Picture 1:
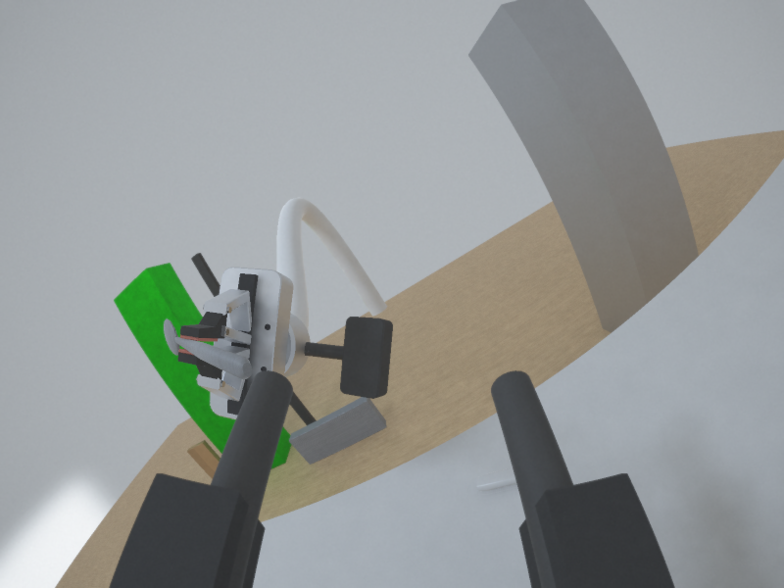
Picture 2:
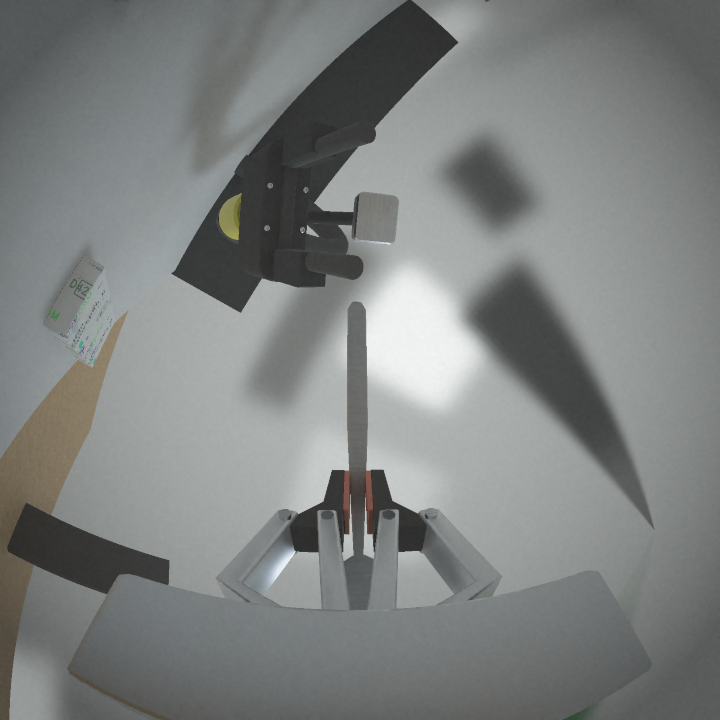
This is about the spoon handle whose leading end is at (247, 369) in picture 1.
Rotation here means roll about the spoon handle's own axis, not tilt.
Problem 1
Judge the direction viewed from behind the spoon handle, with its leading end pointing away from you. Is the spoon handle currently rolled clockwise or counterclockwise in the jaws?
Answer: Clockwise
